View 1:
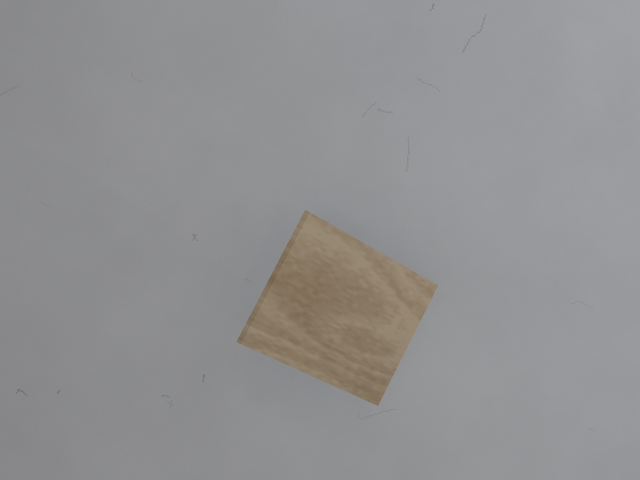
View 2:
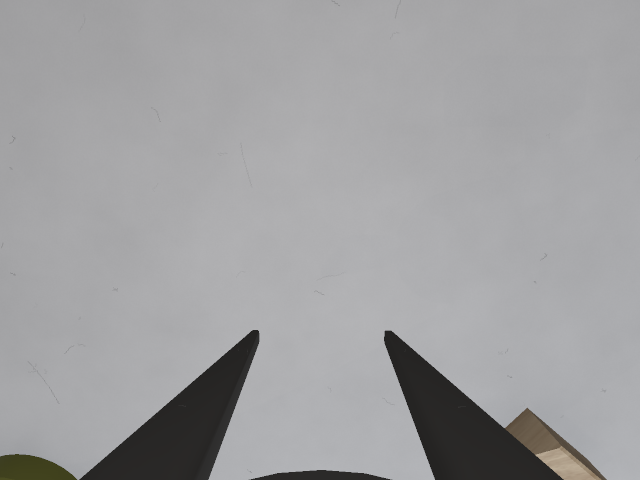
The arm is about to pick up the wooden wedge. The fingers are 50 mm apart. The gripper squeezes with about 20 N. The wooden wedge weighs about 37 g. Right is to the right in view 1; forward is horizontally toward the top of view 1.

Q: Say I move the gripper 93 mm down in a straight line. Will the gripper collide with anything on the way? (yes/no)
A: yes
